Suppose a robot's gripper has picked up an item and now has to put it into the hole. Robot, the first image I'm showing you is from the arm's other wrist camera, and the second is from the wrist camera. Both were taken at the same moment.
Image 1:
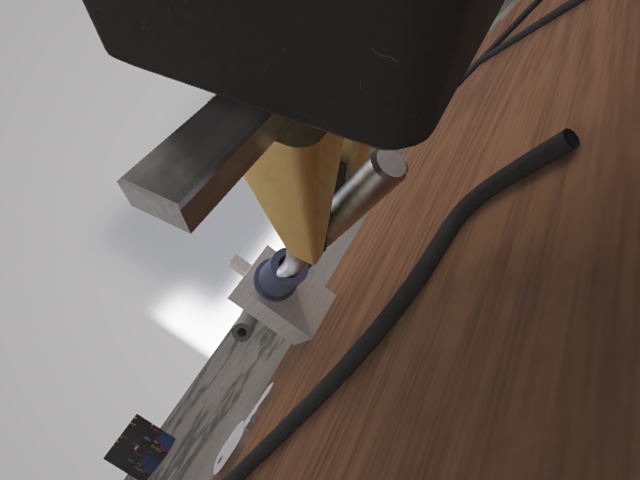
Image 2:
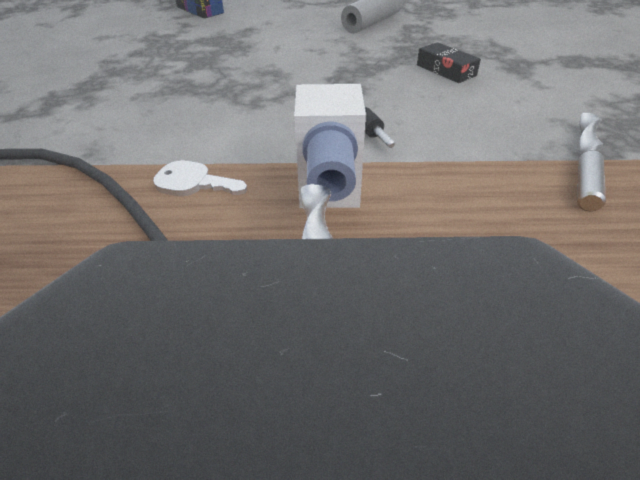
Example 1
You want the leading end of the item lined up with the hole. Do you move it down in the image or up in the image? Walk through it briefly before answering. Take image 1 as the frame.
Leading end at [285, 268], hole at [290, 266]
Gap along the axis ≈ 6.9 mm
Pushed straight in, it lands at [280, 273]
Its miss has a component of 8.4 px down in the image
Scale that way ≈ 2.19 px/mm
Offset = 8.4 / 2.19 = 3.8 mm
So: up
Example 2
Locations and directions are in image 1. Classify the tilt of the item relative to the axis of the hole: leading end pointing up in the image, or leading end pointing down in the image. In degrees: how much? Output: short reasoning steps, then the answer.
Leading end at [285, 268]
50 mm back along its center line: [338, 215]
If it were straight, that would be at [336, 220]
The difference has a component of 5.4 px up in the image
At about 2.96 px/mm, that's 5.4 / 2.96 = 1.8 mm
Its back end leans asin(1.8 / 50) = 2° that way, so its leading end points down in the image
So: 2 degrees down
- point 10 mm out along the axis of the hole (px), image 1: [297, 258]
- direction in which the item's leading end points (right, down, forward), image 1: [-0.40, 0.39, 0.83]
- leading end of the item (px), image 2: [316, 190]
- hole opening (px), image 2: [331, 182]
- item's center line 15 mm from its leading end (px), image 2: [317, 219]
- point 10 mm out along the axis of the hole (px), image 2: [332, 199]
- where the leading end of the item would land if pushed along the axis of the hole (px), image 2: [316, 178]
